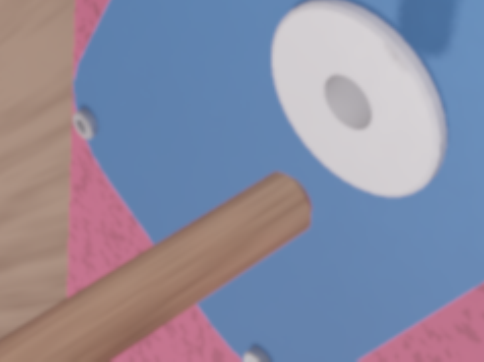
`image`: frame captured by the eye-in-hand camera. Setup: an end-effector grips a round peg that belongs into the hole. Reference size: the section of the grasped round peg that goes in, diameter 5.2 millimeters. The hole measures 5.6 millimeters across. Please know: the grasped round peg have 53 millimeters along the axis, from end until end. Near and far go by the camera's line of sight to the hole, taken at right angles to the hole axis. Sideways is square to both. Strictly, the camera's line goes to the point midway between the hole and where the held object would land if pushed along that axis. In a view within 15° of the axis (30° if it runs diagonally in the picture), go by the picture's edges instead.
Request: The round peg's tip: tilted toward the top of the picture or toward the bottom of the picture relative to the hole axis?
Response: down
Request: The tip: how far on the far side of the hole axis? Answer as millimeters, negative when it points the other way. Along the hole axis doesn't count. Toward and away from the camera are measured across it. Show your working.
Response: Tip at (297, 195), hole at (347, 102)
Gap along the axis ≈ 11.3 mm
Pushed straight in, it lands at (382, 128)
Its miss has a component of 12.1 px to the near side
Scale that way ≈ 6.93 px/mm
Offset = 12.1 / 6.93 = 1.7 mm
Answer: -1.7
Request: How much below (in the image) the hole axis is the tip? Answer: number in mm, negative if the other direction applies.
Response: 3.6
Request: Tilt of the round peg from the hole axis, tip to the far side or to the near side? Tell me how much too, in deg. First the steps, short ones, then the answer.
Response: If it were straight, the round peg would be seen about 57° from end-on
It's seen about 61° from end-on
Its tail end leans 61 - 57 = 4° to the far side, so its tip points to the near side
Answer: 4 deg to the near side
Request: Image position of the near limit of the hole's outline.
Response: (362, 90)
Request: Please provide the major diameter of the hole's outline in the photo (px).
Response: 63
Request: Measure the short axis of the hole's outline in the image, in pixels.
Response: 38
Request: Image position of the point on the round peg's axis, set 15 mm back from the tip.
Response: (146, 292)
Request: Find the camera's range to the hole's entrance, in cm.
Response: 9.5 cm
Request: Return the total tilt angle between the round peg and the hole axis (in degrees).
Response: 6
